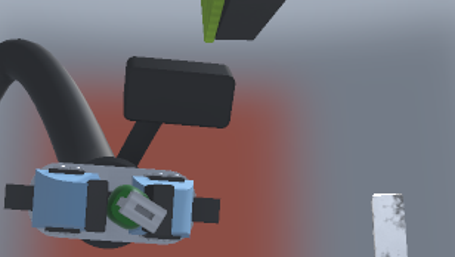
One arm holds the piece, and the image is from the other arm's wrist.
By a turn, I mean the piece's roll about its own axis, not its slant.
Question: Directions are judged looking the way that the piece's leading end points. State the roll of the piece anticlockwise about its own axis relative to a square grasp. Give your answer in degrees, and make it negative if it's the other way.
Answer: +28.0
